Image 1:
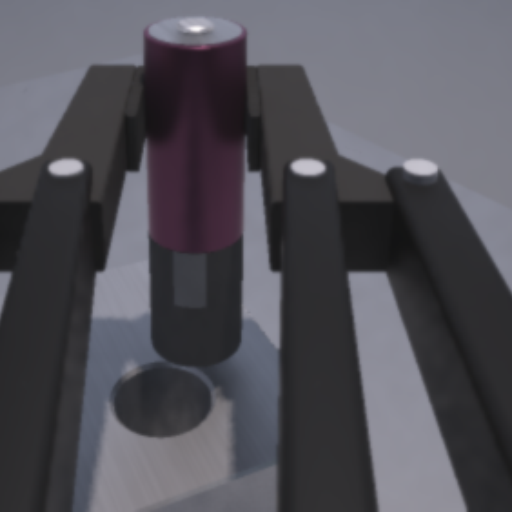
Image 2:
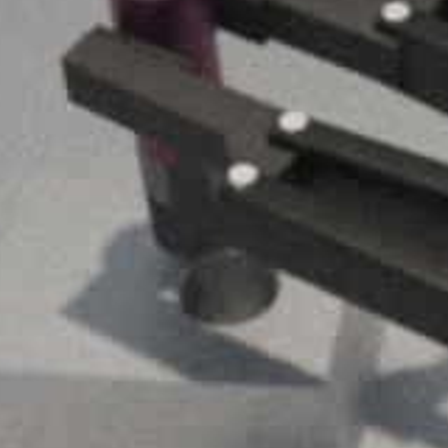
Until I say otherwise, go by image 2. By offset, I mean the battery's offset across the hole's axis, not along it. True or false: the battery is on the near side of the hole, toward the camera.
False
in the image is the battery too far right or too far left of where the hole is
too far left
